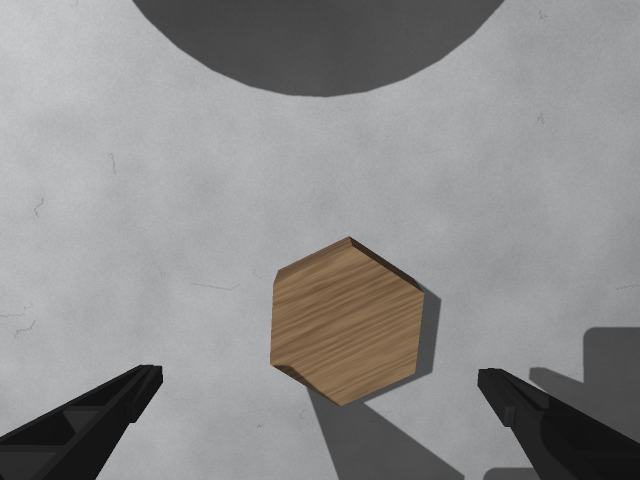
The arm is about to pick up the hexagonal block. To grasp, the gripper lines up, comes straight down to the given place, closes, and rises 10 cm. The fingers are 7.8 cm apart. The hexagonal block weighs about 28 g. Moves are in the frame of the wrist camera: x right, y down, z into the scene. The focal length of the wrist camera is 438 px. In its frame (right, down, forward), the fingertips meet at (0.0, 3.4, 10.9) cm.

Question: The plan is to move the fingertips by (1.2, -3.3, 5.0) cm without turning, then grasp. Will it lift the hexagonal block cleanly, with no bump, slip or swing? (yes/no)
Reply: no

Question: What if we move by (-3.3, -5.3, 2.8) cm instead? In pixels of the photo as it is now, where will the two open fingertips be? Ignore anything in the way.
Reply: (90, 177) and (339, 179)
